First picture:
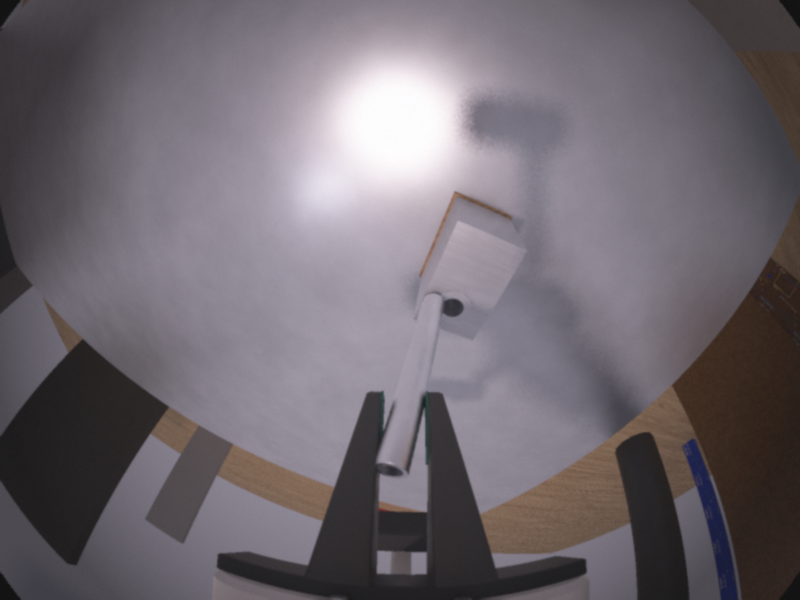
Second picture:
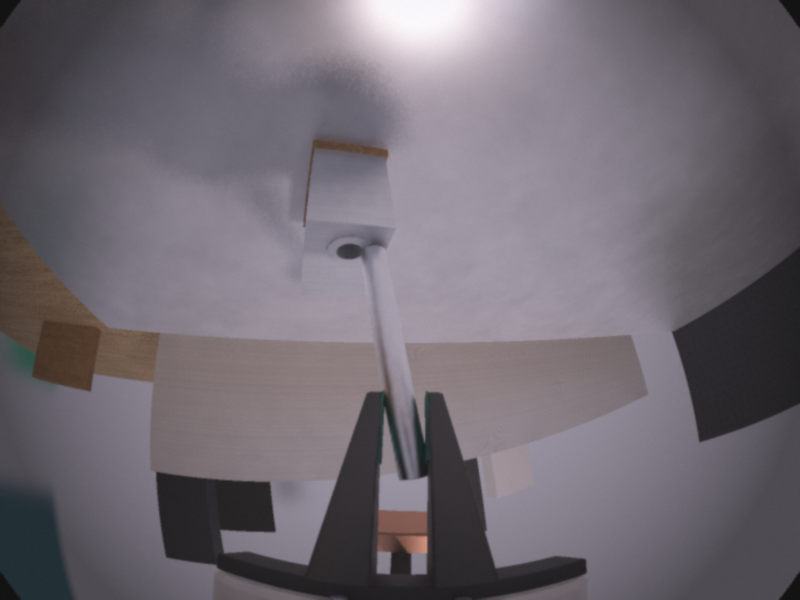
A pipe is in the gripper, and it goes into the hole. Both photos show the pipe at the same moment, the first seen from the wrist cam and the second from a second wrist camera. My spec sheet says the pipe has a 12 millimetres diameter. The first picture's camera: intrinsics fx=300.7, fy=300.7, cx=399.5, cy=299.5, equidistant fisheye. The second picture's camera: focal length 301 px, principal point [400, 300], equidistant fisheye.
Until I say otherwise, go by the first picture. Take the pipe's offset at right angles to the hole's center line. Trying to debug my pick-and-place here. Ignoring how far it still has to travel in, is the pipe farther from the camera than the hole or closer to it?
Closer
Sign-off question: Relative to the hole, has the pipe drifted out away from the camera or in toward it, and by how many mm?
In toward the camera, 2.9 mm
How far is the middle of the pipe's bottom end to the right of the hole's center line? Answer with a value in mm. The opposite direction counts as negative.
-10.6
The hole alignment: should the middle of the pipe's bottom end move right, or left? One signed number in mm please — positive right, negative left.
10.6
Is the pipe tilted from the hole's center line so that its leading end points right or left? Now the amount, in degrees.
Right, 4°
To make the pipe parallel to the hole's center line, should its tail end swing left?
No
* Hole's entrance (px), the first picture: [452, 307]
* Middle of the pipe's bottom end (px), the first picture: [433, 302]
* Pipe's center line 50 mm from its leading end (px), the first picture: [417, 368]
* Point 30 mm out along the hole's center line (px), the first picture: [451, 343]
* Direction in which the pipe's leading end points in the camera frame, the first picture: [0.22, -0.54, 0.81]
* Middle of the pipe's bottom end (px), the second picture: [373, 253]
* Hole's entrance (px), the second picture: [349, 251]
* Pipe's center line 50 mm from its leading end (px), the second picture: [391, 356]
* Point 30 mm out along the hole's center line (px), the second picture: [352, 310]
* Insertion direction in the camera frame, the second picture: [-0.12, -0.89, 0.45]
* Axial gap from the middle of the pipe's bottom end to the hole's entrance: 0.5 mm
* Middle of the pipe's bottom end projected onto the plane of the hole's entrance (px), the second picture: [373, 252]
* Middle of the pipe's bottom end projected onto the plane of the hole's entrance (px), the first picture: [433, 302]
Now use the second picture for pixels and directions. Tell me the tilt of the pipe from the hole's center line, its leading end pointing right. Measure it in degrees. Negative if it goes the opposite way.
-4
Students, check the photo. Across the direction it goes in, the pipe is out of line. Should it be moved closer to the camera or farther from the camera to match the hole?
Closer
